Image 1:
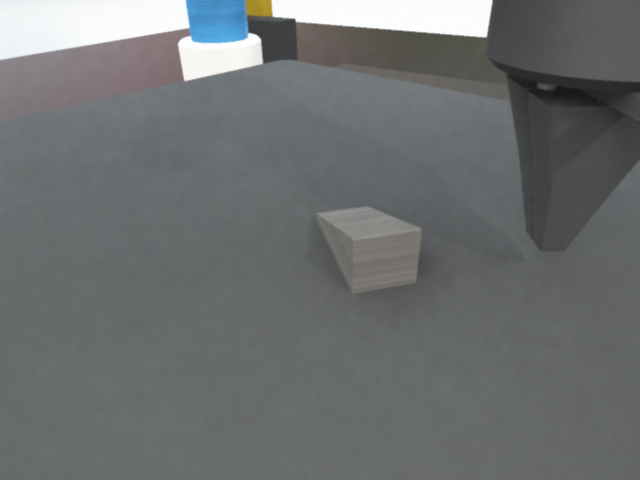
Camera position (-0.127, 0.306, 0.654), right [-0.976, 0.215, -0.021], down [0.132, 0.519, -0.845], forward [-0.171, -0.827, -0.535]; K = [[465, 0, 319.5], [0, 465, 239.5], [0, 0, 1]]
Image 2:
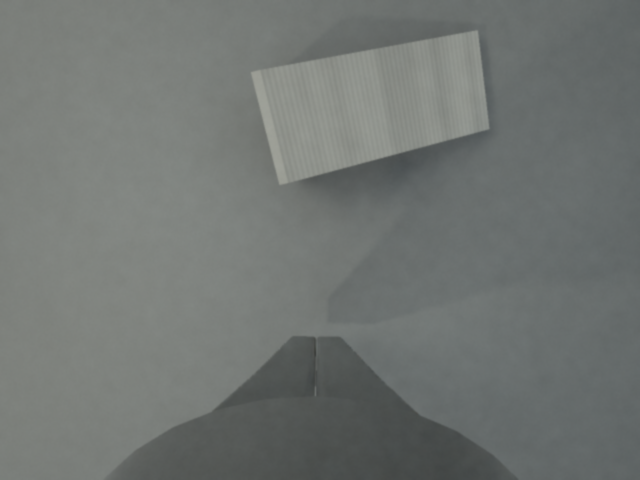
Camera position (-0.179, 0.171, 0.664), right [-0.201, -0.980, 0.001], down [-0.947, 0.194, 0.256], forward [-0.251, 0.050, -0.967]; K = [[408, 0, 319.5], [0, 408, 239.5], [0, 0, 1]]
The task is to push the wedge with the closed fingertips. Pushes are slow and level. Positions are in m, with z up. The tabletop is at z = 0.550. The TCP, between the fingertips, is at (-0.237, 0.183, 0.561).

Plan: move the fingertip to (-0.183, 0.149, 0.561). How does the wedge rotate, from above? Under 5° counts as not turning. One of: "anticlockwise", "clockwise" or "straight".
anticlockwise

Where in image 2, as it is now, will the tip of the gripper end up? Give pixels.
(410, 131)

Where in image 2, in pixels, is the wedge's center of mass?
(352, 111)

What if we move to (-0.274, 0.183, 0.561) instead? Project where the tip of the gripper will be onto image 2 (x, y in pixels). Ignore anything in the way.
(341, 458)
